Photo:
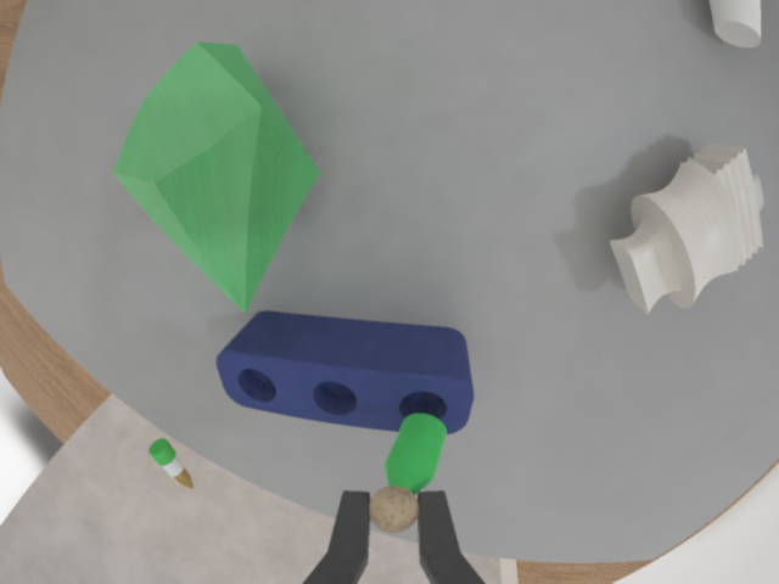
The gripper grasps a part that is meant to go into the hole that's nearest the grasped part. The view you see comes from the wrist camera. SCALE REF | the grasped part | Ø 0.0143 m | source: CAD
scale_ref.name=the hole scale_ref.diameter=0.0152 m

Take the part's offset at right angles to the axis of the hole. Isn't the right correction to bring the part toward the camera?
Yes

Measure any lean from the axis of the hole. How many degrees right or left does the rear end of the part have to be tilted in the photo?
12° right.

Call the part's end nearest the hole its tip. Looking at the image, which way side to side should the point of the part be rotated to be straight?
Left

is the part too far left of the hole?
no

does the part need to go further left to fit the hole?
yes

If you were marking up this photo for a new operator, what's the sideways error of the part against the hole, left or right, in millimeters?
Right, 1 mm
